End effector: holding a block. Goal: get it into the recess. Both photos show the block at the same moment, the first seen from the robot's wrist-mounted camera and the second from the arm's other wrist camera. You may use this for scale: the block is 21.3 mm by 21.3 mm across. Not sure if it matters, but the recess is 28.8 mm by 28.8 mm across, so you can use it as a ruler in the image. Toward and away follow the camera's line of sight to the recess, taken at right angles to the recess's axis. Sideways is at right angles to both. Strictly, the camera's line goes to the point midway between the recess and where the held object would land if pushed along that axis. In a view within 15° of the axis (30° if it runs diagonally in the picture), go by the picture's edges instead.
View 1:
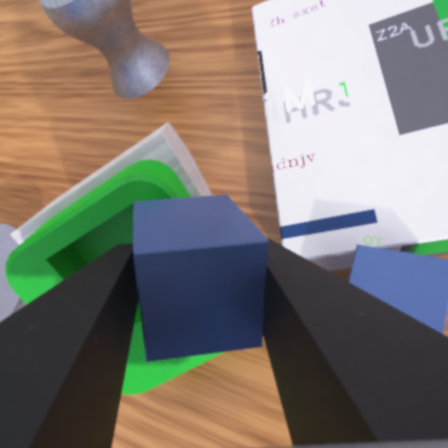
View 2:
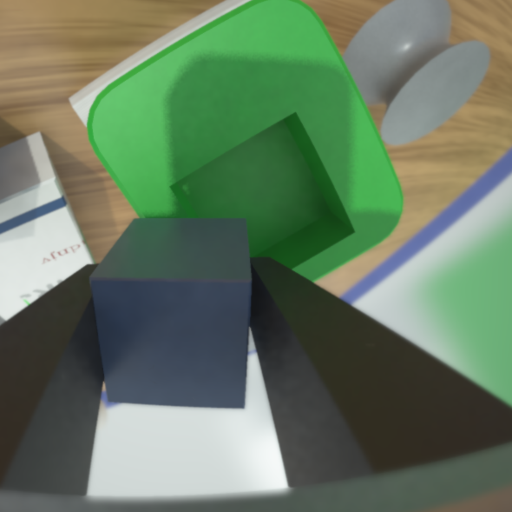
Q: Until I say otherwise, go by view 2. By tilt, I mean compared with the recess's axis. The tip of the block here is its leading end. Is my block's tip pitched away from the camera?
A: Yes.
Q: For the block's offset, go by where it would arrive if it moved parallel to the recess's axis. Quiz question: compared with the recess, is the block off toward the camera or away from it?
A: Away from it
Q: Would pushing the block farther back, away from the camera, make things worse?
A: Yes
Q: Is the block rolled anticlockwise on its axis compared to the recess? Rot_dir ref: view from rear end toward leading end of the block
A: No
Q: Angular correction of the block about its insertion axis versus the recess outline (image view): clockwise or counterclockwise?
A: counterclockwise
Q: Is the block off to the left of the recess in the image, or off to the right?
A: It's off to the left.
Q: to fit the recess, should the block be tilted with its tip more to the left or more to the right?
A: left
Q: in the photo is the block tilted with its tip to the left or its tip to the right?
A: right
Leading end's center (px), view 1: (183, 240)
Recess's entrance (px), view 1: (124, 274)
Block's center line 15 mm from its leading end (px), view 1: (192, 268)
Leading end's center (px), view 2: (190, 269)
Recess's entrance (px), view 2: (268, 209)
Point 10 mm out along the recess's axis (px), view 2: (279, 224)
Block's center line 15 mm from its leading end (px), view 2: (182, 304)
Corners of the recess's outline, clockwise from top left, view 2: (169, 186), (295, 111), (355, 232), (240, 298)
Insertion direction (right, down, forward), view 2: [-0.02, -0.41, 0.91]
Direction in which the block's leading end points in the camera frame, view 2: [0.12, -0.40, 0.91]
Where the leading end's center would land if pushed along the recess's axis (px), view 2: (190, 261)
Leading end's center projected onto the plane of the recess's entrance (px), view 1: (183, 234)
